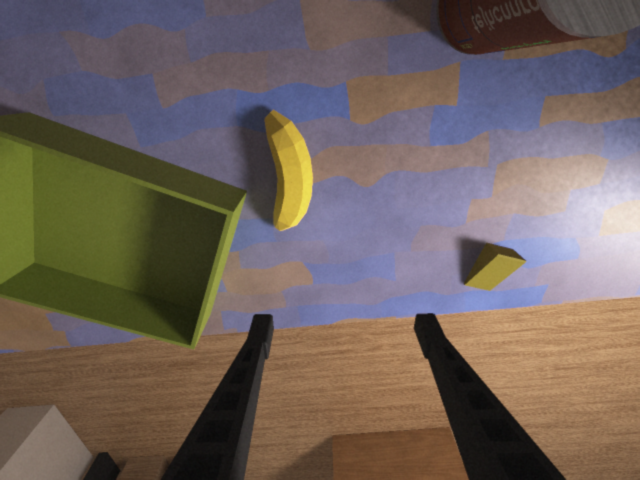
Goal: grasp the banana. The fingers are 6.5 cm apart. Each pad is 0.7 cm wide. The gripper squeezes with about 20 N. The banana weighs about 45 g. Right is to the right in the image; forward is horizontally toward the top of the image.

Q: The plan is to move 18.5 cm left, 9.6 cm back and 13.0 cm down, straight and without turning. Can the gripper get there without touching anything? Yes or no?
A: No

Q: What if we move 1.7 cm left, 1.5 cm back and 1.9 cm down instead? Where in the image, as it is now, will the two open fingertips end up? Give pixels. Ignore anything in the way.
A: [248, 319] and [369, 319]

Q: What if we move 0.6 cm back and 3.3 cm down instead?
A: [281, 290] and [397, 289]

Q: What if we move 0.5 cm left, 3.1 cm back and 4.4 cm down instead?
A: [278, 312] and [382, 311]
